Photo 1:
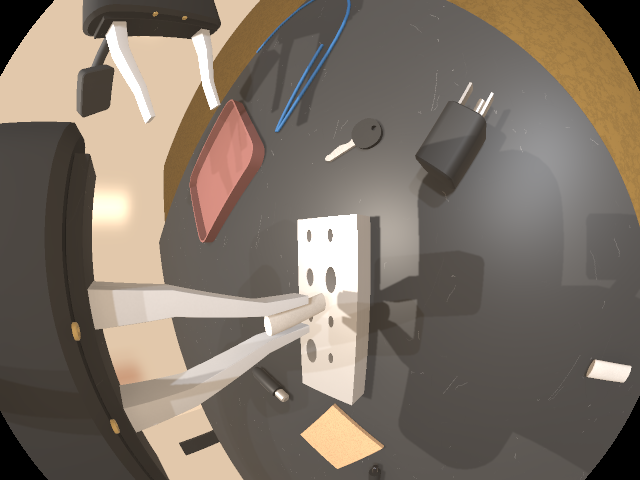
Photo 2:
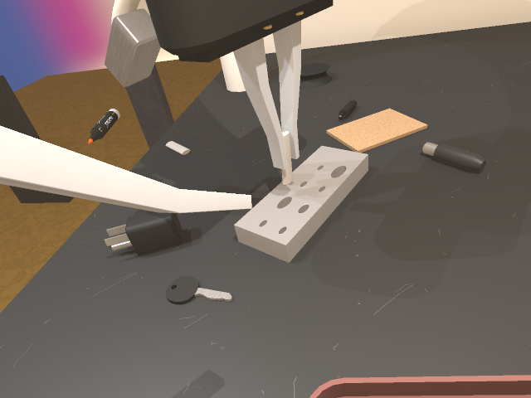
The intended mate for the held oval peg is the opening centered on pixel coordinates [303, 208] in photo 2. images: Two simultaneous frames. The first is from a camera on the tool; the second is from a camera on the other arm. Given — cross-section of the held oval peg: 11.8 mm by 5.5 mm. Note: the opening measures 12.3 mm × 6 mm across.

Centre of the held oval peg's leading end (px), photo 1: [322, 301]
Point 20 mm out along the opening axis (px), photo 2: [300, 187]
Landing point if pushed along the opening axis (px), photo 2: [289, 194]

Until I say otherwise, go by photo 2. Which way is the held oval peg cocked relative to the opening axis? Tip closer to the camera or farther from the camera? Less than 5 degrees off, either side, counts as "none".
none

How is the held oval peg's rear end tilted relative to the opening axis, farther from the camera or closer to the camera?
Farther
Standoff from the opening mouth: 12 mm
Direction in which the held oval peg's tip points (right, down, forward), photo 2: [0.10, 0.84, 0.53]
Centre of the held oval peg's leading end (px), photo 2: [287, 182]

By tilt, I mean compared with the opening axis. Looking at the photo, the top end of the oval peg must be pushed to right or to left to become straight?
left

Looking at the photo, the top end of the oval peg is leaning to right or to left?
right
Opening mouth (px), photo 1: [309, 277]
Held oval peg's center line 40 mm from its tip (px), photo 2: [284, 136]
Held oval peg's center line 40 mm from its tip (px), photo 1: [270, 325]
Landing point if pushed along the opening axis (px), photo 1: [334, 297]

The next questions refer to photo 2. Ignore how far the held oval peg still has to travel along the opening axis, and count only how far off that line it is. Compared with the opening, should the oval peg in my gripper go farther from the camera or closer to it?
It should go closer to the camera.

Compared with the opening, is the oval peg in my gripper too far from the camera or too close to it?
It's too far from the camera.
